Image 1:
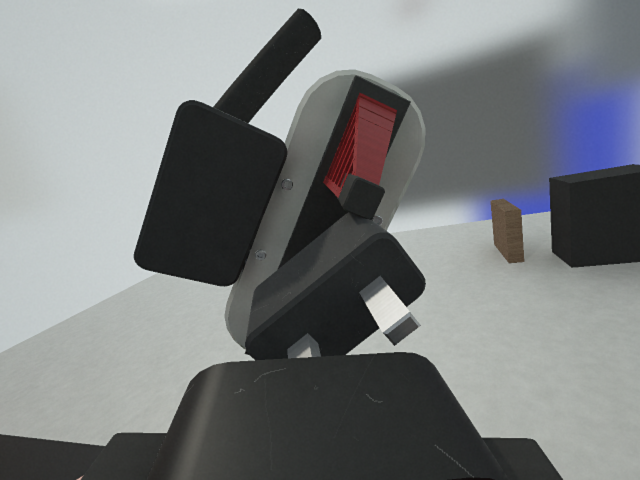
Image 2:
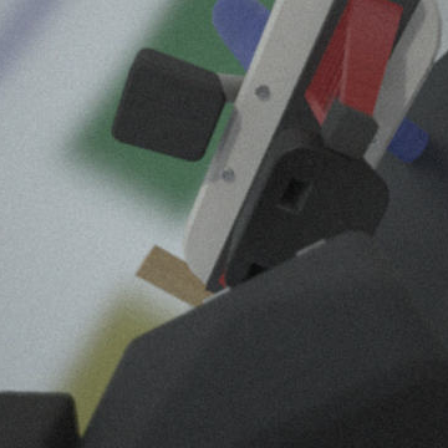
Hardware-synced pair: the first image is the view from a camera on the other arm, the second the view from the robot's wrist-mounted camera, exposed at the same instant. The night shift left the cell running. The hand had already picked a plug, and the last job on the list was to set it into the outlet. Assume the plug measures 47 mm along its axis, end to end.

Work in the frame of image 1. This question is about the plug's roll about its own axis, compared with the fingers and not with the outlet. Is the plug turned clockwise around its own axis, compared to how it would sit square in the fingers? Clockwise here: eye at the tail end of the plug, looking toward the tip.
No

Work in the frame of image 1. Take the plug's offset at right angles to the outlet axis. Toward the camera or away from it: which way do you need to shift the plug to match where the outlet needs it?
Toward

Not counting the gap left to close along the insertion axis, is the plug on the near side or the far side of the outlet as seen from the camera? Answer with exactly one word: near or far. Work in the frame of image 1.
far

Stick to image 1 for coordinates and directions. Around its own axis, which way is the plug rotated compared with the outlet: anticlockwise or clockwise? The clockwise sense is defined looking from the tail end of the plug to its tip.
Clockwise

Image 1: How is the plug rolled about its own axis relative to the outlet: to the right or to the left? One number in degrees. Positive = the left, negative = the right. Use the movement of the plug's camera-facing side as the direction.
39

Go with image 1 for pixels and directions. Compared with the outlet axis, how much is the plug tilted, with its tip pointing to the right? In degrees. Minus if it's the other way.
3

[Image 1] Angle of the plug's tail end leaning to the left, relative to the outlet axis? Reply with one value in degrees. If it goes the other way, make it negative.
3
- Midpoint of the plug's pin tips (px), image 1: (356, 366)
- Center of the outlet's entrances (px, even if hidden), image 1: (329, 391)
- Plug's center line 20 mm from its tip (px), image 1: (336, 312)
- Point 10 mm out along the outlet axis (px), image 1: (323, 352)
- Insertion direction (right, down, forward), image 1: [0.10, 0.28, -0.95]
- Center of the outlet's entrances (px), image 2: (274, 237)
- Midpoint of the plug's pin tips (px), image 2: (267, 276)
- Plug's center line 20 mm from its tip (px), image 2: (268, 342)
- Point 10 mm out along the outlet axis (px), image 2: (274, 261)
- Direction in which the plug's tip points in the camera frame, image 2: [-0.04, -0.20, 0.98]
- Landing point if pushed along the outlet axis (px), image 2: (268, 260)
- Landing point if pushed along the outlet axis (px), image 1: (363, 393)
